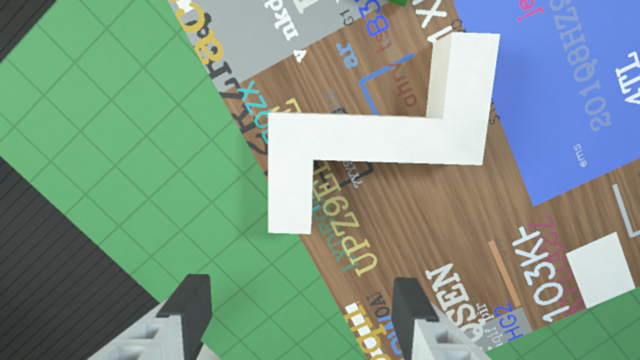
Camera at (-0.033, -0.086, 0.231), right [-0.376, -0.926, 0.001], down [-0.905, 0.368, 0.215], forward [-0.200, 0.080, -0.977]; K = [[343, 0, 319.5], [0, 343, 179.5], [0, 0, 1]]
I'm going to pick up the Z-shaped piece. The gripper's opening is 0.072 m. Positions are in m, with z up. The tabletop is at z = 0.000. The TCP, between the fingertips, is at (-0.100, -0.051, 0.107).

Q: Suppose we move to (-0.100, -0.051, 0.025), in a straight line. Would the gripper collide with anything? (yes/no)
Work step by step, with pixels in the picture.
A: Path of the gripper's tip: (302, 297) to (308, 226)
Height above the table: 0.107 m to 0.025 m
Nothing is in the way.
Answer: no
